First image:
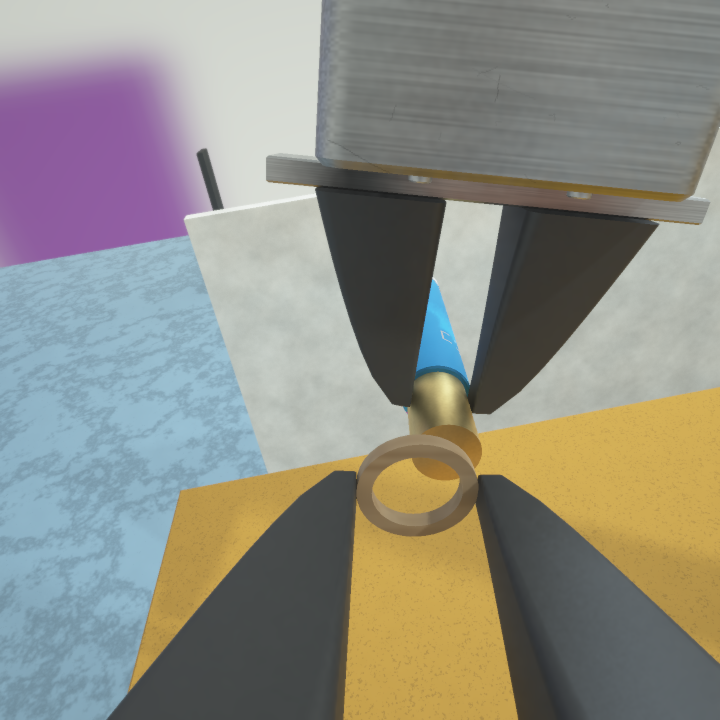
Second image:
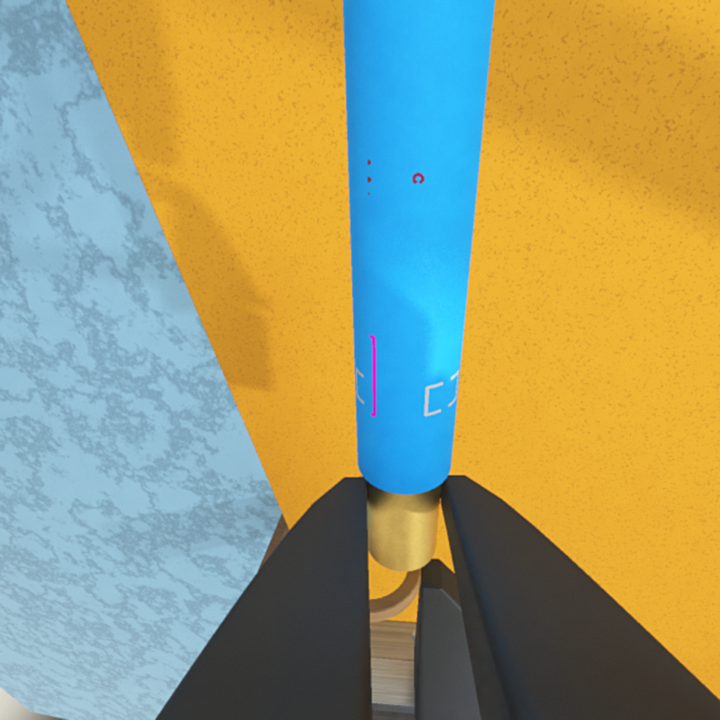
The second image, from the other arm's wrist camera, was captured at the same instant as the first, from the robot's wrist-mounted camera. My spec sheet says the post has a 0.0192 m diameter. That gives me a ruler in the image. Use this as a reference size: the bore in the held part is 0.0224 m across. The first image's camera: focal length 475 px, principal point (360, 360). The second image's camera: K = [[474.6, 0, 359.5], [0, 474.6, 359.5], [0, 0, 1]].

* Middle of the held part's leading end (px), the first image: (415, 481)
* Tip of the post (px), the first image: (446, 453)
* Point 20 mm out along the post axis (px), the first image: (456, 507)
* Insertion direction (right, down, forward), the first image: [0.04, -0.46, 0.88]
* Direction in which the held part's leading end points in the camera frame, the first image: [0.00, -0.47, 0.88]
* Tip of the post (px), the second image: (401, 541)
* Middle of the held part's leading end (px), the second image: (369, 563)
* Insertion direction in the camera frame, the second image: [-0.02, -0.87, -0.49]
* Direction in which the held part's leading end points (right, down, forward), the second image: [-0.07, -0.87, -0.49]
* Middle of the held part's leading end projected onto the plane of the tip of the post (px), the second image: (369, 538)
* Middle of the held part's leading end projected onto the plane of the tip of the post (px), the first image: (413, 454)
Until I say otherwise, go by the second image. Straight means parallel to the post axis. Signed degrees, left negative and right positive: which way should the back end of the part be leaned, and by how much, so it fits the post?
-3°
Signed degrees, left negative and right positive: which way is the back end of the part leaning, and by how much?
+3°
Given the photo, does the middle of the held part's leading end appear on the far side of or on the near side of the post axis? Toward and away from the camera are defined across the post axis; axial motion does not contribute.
Far side
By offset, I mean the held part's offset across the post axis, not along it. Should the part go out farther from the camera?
No
